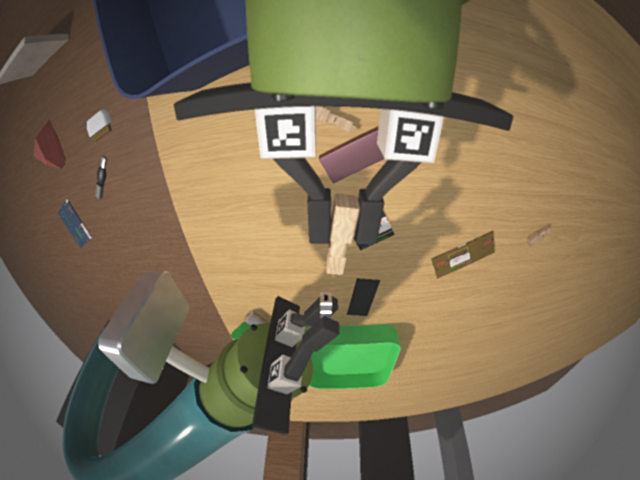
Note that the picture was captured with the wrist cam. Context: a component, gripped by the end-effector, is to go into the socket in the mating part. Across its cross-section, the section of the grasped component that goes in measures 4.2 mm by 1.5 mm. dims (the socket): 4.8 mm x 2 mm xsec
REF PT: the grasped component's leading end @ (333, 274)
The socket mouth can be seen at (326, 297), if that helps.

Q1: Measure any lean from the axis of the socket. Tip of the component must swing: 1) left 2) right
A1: 2
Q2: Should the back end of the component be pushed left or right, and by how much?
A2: Left, 6°
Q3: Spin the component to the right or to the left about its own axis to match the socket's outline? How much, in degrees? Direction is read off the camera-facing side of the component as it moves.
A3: Unclear from this view: somewhere between 12 degrees left and 27 degrees right. I'd look again from closer, or from another side.
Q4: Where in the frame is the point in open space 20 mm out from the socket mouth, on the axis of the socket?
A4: (326, 265)
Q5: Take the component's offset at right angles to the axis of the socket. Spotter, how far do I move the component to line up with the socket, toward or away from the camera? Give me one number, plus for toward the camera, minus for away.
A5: +5.5 mm
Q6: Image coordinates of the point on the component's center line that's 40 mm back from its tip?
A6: (347, 201)
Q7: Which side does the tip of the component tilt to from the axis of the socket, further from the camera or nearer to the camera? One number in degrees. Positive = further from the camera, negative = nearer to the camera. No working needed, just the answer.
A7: 4
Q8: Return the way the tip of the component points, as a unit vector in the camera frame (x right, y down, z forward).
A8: [-0.11, 0.80, 0.60]
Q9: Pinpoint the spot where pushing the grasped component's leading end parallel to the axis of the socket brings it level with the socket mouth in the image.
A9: (332, 290)
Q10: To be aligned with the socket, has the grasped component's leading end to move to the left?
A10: Yes
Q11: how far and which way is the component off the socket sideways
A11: 3.1 mm right
